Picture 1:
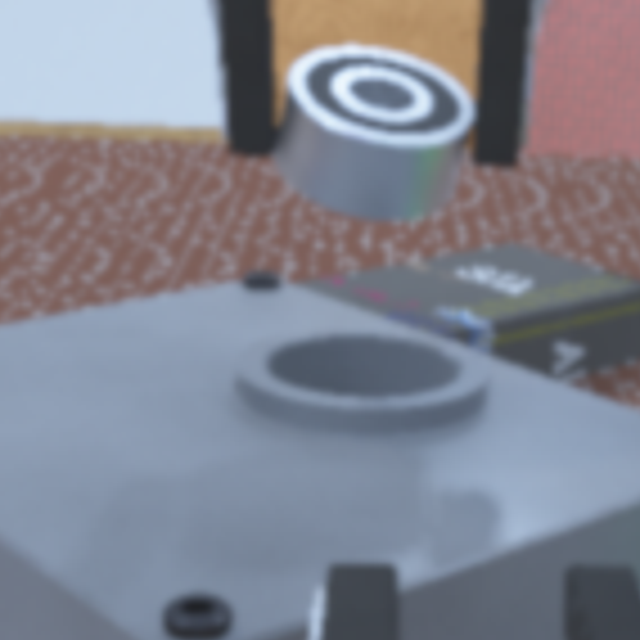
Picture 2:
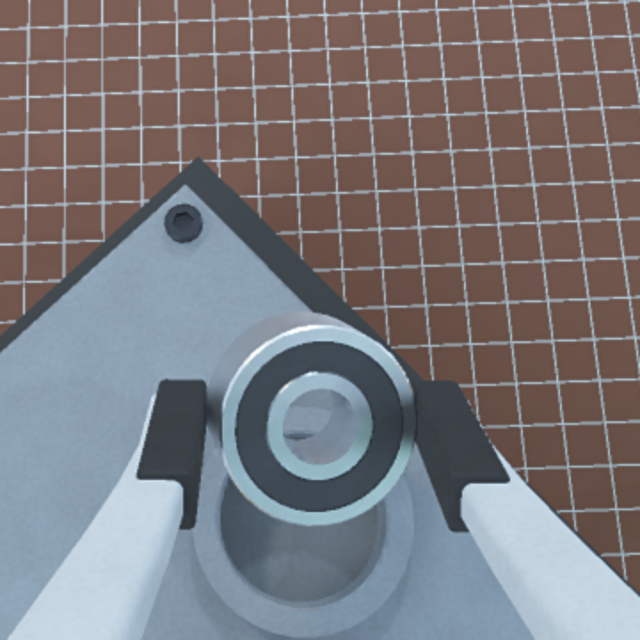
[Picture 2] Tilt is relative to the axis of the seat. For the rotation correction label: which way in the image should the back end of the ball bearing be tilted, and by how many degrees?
Left, 10°
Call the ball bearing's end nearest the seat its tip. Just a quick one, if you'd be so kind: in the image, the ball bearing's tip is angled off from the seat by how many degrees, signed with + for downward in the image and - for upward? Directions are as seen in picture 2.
-19°
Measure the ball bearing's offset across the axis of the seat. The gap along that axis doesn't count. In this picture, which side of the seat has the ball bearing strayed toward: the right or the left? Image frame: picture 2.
It has strayed toward the left.
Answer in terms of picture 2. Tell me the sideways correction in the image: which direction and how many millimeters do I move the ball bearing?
Right, 1.4 mm
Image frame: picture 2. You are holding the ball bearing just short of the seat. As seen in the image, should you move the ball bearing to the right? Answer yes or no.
Yes
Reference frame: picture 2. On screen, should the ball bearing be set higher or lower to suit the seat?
lower
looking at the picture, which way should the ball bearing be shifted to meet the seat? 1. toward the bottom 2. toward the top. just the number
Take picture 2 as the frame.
1
